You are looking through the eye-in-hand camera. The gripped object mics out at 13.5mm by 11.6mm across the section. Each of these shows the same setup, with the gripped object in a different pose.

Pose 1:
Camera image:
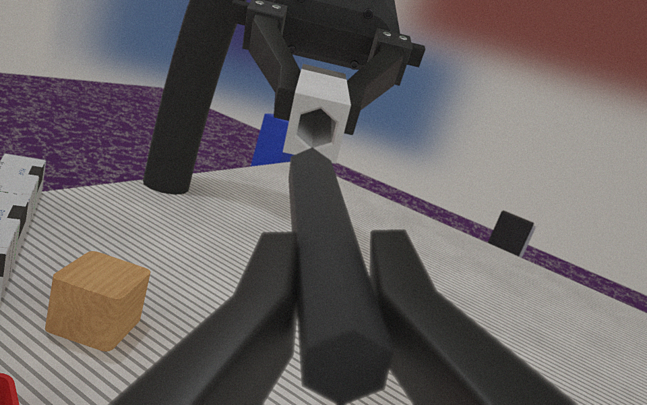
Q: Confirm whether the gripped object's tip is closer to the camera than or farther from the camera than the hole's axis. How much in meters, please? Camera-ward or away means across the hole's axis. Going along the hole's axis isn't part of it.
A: farther, 0.006 m

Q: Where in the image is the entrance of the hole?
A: (316, 129)

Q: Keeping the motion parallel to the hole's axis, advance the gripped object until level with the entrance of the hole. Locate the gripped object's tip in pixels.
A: (311, 145)

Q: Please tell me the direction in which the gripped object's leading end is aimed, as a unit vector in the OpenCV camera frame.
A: [-0.09, -0.38, 0.92]

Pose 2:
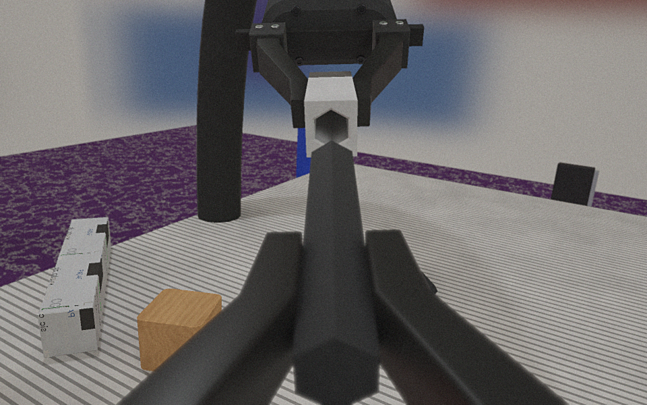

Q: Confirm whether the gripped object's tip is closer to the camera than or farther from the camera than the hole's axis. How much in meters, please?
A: 0.000 m

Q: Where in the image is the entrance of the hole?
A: (331, 129)

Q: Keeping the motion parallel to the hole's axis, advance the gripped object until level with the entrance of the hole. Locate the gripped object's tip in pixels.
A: (331, 129)

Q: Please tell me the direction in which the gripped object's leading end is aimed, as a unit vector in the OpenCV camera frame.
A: [0.01, -0.42, 0.91]

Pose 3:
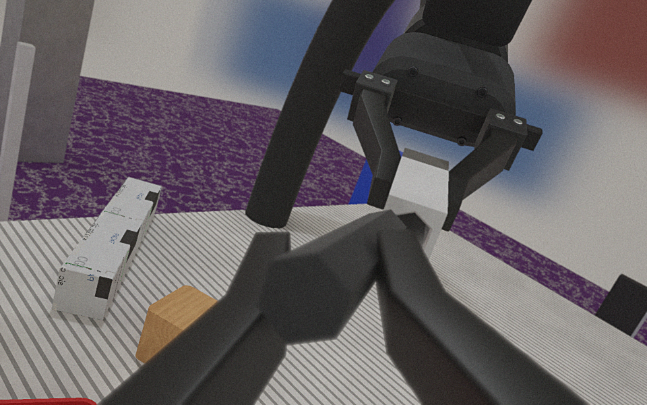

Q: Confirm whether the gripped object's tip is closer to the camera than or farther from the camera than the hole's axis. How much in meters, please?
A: closer, 0.002 m

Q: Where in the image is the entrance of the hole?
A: (407, 232)

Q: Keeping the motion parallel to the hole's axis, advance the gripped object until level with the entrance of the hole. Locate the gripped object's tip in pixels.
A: (386, 221)

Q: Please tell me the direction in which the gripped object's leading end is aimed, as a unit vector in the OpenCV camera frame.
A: [0.25, -0.05, 0.97]

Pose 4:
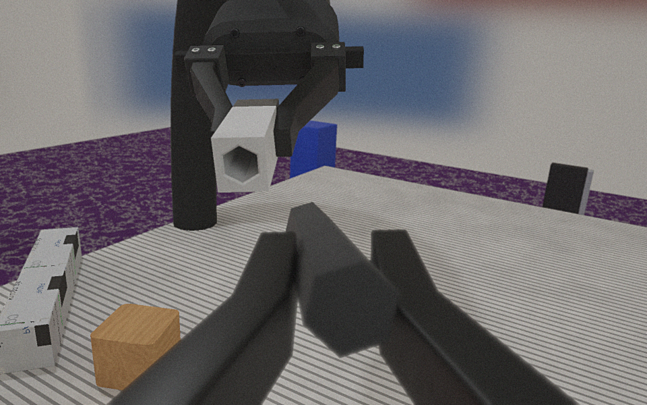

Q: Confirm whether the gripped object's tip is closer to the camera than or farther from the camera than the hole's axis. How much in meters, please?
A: 0.000 m

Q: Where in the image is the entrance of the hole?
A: (240, 165)

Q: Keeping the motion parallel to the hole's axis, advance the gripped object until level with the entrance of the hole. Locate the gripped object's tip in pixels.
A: (310, 183)

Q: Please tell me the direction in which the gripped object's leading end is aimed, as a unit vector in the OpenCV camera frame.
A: [-0.10, -0.09, 0.99]

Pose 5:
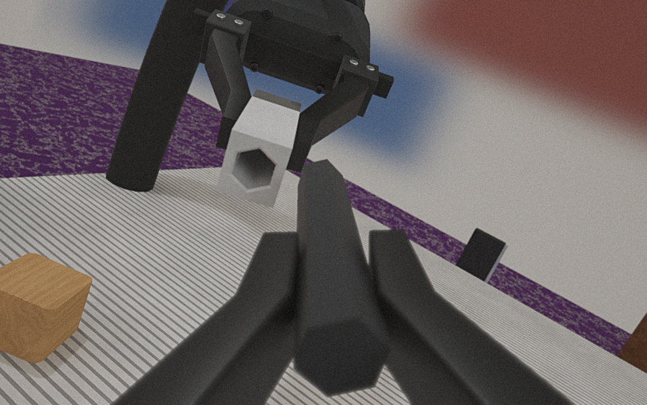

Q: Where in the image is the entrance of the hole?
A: (253, 170)

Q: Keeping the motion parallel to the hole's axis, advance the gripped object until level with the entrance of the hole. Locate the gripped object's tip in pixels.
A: (320, 176)

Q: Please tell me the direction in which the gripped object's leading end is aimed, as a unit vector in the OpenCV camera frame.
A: [-0.04, -0.33, 0.94]

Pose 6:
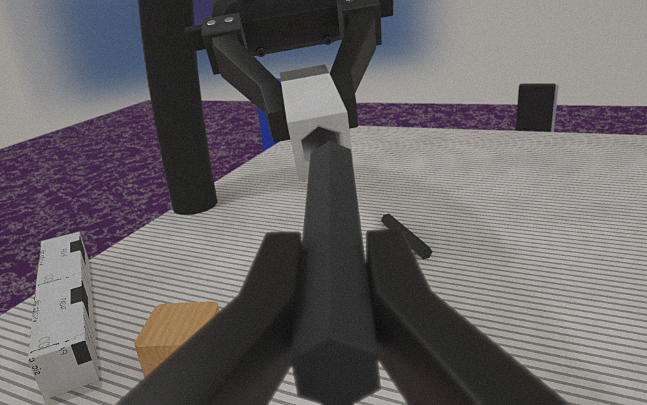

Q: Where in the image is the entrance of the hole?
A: (322, 147)

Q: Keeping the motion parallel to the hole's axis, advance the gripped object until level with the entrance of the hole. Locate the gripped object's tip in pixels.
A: (327, 147)

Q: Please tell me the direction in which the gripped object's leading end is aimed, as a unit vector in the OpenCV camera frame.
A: [0.01, -0.42, 0.91]
